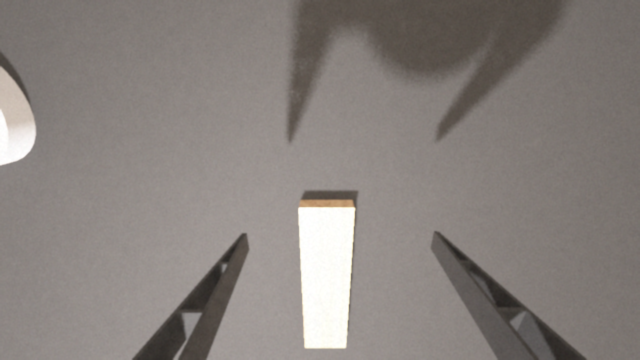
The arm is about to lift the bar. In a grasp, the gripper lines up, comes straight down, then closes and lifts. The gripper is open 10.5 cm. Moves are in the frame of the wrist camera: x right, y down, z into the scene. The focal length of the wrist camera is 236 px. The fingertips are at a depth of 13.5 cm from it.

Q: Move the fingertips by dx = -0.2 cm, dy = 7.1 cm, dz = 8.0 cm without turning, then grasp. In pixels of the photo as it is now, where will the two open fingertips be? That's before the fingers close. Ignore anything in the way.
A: (272, 296) and (387, 295)

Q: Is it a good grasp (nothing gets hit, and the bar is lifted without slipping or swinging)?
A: No

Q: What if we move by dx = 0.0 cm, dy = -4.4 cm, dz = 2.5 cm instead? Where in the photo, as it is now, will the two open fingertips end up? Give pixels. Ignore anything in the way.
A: (259, 166) and (414, 165)

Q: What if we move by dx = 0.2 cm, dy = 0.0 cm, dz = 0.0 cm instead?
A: (252, 241) and (436, 239)

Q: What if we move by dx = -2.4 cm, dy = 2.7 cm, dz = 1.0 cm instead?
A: (214, 280) and (385, 279)

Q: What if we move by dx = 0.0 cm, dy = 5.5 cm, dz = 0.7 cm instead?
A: (251, 329) and (426, 328)

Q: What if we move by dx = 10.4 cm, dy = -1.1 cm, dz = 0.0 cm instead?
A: (429, 222) and (614, 221)

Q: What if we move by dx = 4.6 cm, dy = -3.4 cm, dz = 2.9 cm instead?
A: (326, 181) and (477, 180)

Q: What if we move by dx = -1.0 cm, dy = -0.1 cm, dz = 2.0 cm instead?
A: (241, 232) and (402, 230)

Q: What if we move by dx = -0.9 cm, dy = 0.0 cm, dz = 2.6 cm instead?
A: (247, 231) and (400, 230)
